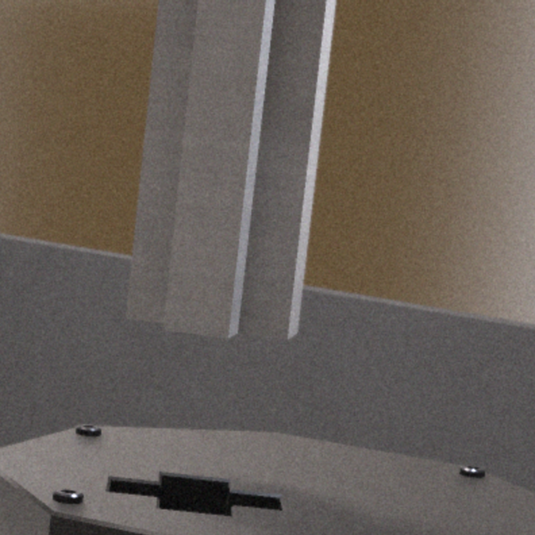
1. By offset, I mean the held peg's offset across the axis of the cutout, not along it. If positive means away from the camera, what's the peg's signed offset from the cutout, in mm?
+13 mm
